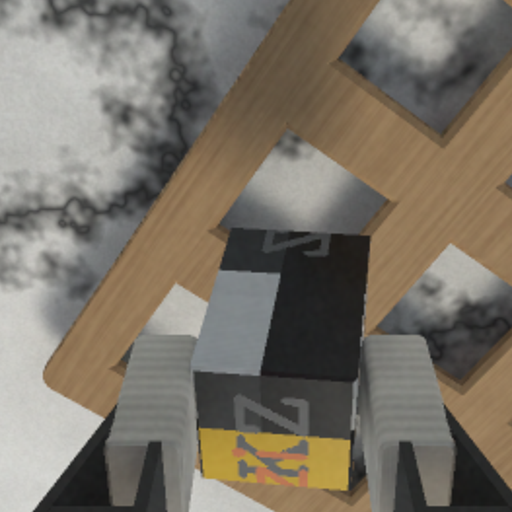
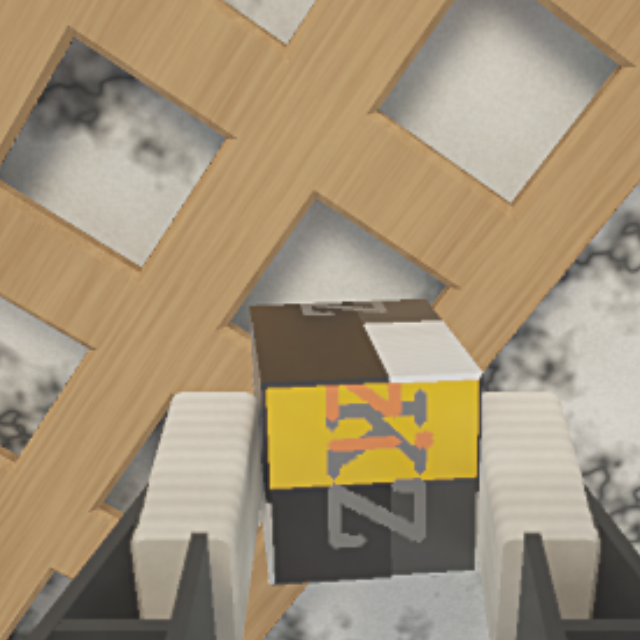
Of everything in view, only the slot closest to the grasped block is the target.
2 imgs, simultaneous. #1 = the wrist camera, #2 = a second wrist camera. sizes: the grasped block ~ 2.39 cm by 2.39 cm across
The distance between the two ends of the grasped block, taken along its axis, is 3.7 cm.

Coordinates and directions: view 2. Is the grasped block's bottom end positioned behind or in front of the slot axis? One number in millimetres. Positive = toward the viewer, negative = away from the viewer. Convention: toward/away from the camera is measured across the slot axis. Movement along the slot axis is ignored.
1
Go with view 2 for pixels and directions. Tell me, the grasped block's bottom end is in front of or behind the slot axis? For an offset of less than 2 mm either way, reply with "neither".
neither
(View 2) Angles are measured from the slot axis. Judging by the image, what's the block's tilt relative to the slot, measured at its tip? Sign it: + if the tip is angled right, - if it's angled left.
-6°
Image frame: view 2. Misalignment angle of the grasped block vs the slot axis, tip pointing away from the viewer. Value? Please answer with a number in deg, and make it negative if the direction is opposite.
9
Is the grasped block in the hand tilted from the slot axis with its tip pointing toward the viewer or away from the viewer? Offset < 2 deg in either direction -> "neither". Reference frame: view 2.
away
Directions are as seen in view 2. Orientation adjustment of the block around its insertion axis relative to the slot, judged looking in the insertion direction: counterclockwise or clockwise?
clockwise
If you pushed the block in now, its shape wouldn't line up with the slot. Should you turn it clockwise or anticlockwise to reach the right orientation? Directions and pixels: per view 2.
Turn it clockwise.
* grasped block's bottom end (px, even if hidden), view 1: [300, 286]
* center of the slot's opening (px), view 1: [302, 216]
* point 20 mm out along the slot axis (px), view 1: [301, 259]
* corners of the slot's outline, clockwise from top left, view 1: [287, 130], [390, 203], [315, 294], [215, 229]
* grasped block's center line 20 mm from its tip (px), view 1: [287, 358]
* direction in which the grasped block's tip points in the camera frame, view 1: [0.12, -0.66, 0.74]
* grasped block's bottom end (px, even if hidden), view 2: [339, 385]
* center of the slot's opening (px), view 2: [337, 310]
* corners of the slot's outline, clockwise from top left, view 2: [316, 200], [451, 290], [357, 410], [225, 329]
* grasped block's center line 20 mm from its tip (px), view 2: [356, 432]
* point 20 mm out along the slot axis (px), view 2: [338, 362]
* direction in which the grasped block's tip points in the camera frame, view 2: [-0.12, -0.33, 0.93]
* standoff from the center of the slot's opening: 30 mm
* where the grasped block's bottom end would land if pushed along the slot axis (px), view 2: [338, 305]
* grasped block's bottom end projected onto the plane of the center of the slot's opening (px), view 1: [301, 220]
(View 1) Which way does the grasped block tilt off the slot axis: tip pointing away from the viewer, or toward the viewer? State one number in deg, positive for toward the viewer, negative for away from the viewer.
9
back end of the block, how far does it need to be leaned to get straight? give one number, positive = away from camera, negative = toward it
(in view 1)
-9°
